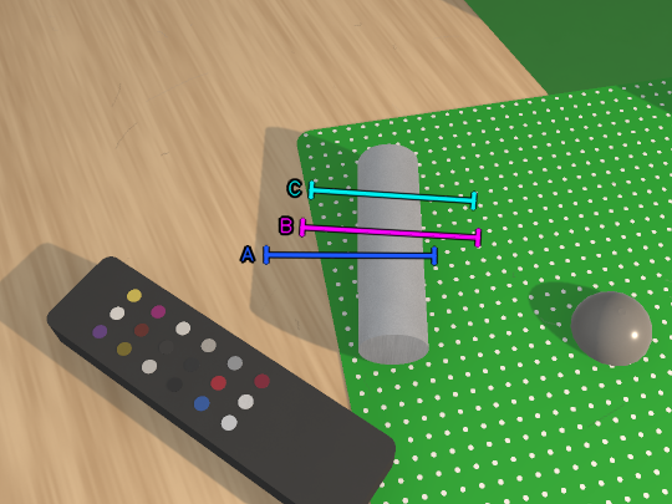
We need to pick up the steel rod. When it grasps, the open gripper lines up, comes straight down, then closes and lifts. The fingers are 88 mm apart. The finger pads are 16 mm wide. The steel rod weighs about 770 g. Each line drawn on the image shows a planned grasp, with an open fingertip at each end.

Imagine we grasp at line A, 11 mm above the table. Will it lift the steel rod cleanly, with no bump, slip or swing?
Yes
